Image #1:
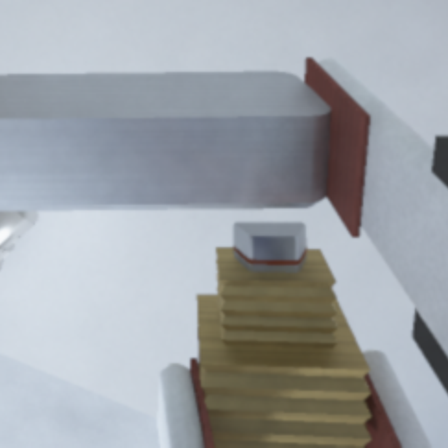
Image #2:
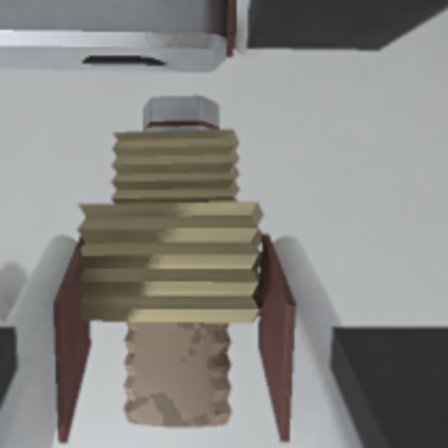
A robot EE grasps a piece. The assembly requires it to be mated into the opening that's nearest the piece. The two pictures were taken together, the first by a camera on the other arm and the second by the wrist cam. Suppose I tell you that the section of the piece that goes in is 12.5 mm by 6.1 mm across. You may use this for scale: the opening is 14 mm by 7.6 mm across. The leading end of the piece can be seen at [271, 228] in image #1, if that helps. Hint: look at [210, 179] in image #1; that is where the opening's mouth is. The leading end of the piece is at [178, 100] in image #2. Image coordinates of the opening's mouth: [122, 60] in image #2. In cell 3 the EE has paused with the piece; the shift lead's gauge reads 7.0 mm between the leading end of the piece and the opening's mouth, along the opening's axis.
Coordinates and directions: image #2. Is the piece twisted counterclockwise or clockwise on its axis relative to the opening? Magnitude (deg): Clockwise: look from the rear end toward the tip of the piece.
Counterclockwise, 6°
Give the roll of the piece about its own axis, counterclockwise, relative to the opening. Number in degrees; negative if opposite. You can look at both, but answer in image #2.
6
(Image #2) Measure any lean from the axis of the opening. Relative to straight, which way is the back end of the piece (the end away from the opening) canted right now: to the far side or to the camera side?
Camera side
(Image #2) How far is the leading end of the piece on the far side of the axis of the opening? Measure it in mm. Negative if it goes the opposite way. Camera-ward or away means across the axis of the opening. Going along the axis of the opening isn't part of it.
-5.4
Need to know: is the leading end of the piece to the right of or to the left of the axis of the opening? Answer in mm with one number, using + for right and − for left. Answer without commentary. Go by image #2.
9.2
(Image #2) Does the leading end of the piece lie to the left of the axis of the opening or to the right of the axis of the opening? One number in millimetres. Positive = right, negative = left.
9.2
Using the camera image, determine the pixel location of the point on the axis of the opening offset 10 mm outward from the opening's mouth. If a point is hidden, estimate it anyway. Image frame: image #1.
[210, 231]
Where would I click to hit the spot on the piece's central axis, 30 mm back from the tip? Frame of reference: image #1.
[275, 398]
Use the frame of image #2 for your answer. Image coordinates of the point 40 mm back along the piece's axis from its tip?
[177, 359]
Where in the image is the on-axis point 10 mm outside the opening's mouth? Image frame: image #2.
[121, 120]
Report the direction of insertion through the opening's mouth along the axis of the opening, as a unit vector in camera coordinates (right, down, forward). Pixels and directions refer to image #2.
[0.02, -1.00, 0.03]
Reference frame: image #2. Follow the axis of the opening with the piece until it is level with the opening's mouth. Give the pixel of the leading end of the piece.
[179, 56]
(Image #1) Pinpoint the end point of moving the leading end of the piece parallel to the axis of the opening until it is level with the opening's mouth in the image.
[272, 190]
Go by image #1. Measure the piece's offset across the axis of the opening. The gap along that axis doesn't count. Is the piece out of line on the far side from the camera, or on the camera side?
On the camera side, 2.3 mm.
